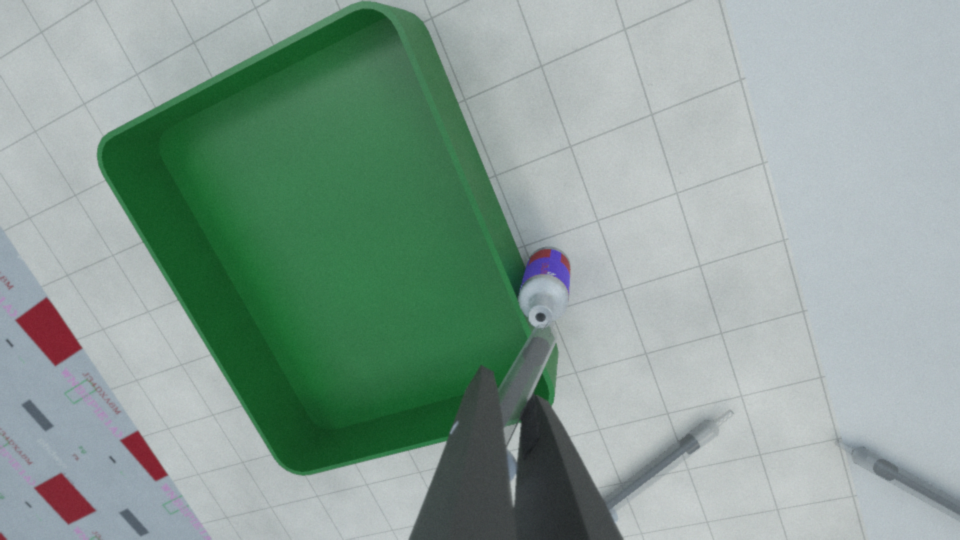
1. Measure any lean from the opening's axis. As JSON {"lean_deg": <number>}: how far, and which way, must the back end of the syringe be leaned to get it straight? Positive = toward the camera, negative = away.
{"lean_deg": -5}
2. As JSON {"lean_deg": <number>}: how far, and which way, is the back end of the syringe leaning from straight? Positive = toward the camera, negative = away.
{"lean_deg": 5}
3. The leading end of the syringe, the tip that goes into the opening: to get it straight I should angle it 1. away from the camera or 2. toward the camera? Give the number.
2
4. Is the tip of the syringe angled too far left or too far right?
Too far right
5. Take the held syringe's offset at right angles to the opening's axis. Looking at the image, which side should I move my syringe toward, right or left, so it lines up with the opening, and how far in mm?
Left, 4 mm
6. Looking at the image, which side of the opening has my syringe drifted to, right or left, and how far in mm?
Right, 4 mm
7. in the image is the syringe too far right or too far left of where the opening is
too far right
